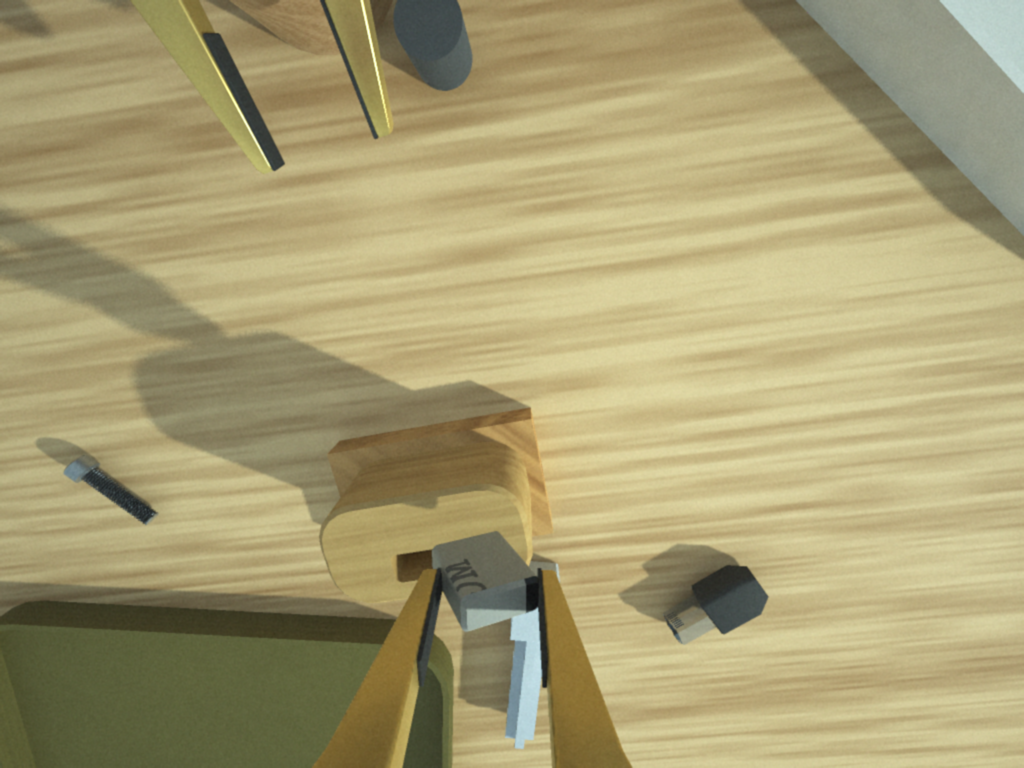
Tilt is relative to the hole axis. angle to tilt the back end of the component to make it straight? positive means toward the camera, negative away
-11°
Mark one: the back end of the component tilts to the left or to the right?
right
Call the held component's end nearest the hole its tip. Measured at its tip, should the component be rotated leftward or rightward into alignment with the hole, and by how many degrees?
Rightward, 24°
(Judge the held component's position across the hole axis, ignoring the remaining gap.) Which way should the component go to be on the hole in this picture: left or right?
left
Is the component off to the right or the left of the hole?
It's off to the right.
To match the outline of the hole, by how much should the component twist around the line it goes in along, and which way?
Anticlockwise, 11°.
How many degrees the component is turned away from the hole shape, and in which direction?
11° clockwise
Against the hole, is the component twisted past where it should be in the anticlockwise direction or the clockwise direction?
clockwise
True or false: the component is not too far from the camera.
True
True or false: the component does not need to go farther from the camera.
False
